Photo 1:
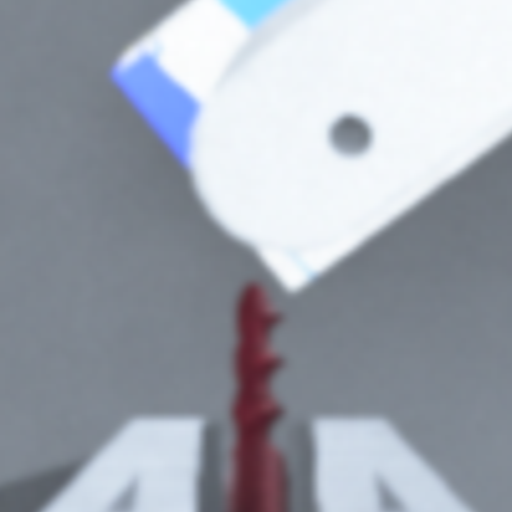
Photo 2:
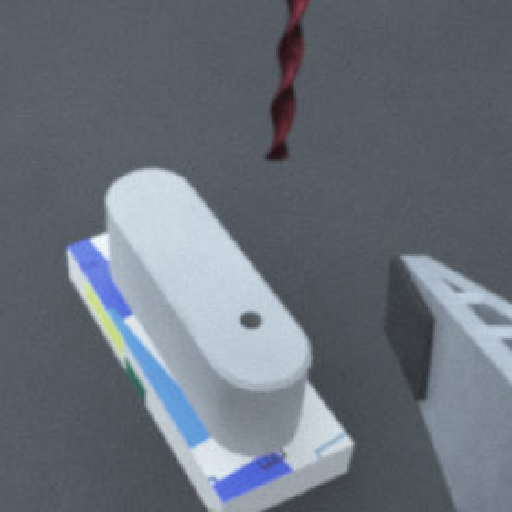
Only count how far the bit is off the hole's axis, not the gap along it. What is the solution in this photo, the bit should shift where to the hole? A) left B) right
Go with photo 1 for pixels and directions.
B

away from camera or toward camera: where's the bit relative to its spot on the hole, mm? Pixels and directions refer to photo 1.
away from camera, 2.6 mm

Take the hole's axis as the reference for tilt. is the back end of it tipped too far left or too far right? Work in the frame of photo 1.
right
